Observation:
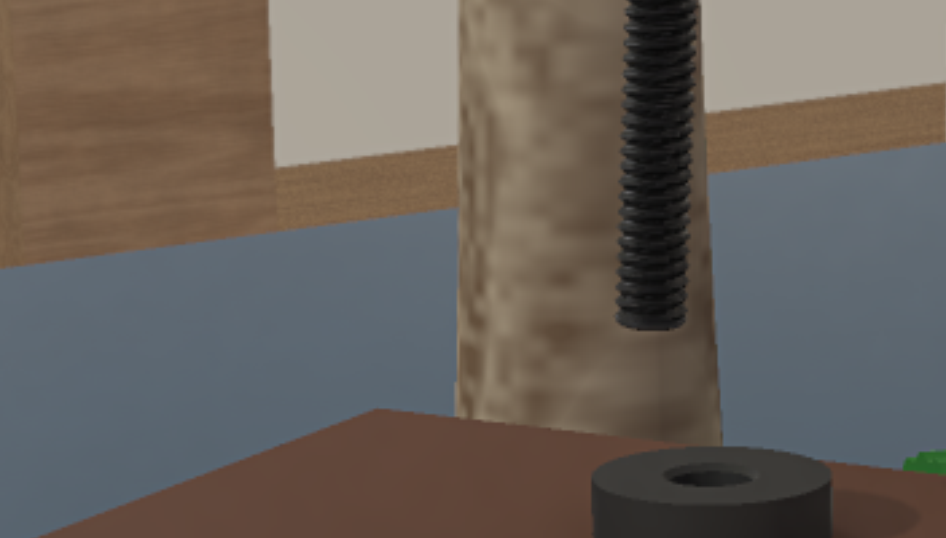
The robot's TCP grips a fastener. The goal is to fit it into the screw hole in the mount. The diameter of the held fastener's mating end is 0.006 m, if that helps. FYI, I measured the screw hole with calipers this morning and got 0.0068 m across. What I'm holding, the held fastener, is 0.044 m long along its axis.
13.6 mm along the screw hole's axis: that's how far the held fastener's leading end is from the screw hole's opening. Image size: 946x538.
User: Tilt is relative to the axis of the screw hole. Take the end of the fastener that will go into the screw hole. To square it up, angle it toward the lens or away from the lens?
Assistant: Toward the lens
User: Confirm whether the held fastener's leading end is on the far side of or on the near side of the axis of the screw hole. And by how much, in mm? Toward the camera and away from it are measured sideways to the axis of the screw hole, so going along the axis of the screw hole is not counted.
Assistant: 2.3 mm to the near side
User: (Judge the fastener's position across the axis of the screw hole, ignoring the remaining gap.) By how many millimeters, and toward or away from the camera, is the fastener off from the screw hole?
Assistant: 2.3 mm toward the camera.
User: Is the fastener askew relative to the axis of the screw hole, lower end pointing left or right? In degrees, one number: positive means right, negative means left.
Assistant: -3
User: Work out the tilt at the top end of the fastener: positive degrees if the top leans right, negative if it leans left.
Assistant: +3°
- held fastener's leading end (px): (650, 321)
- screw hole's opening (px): (711, 474)
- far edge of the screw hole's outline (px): (710, 464)
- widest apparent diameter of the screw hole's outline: 83 px
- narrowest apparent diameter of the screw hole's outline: 20 px
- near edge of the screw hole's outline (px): (711, 485)
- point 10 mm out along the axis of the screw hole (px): (709, 357)
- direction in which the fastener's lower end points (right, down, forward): [0.03, 0.95, 0.32]
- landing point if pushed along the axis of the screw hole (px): (653, 482)
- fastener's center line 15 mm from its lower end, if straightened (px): (647, 141)
